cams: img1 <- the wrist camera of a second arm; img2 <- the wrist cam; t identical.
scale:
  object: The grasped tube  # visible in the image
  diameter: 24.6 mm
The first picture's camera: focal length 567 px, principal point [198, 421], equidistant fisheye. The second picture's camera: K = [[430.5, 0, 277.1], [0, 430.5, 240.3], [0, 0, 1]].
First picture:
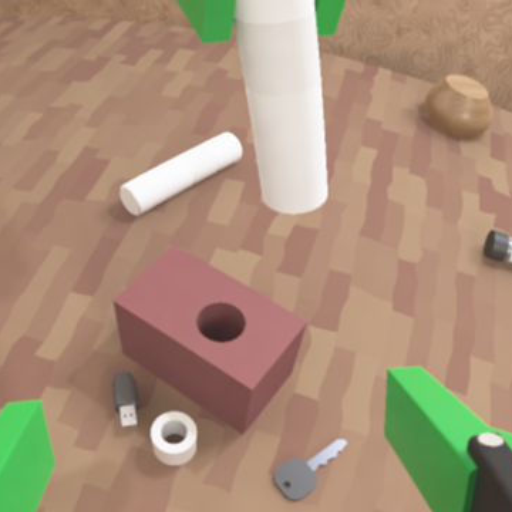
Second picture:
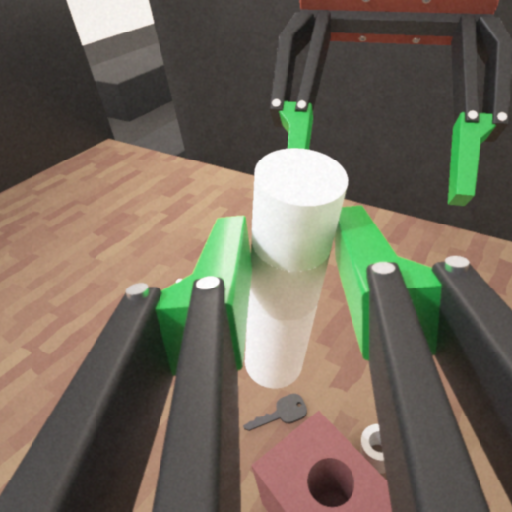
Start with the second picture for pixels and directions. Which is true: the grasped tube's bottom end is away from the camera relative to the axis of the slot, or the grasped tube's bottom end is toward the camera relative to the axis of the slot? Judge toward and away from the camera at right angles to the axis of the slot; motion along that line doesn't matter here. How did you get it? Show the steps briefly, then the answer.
The second picture: tip at [273, 362], slot at [330, 481]
The first picture: tip at [294, 195], slot at [221, 322]
Let g be the gap along the axis, d the offset away from the second picture's camera, and s the offset to the right in the second picture
s ≈ -21.2 mm
In the second picture it looks 44.5 mm out along the axis: 0.39 g + 0.92 d + 0.09 s = 44.5
In the first picture it looks 51.0 mm out along the axis: 0.58 g - 0.75 d - 0.31 s = 51.0
Solving: g = 91.6 mm, d = 11.6 mm
=> Away

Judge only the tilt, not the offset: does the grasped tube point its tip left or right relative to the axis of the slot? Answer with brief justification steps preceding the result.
Tip at [273, 362]
50 mm back along its center line: [284, 290]
If it were straight, that would be at [260, 276]
The difference has a component of 23.2 px right
At about 2.83 px/mm, that's 23.2 / 2.83 = 8.2 mm
Its back end leans asin(8.2 / 50) = 9° that way, so its tip points left
=> Left

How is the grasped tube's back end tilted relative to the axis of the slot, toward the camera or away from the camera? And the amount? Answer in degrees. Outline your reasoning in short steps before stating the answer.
Tip at [273, 362]
50 mm back along its center line: [284, 290]
If it were straight, that would be at [260, 276]
The difference has a component of 13.9 px toward the camera
At about 1.94 px/mm, that's 13.9 / 1.94 = 7.2 mm
Its back end leans asin(7.2 / 50) = 8° that way, so its tip points away from the camera
=> Toward, 8°
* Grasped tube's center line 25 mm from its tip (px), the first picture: [289, 141]
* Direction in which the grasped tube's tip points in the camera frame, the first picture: [0.19, 0.50, 0.84]
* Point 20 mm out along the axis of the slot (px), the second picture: [330, 463]
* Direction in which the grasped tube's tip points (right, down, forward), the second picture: [-0.08, 0.70, 0.71]
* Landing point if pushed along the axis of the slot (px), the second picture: [289, 462]
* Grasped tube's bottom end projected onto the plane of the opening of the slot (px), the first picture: [268, 330]
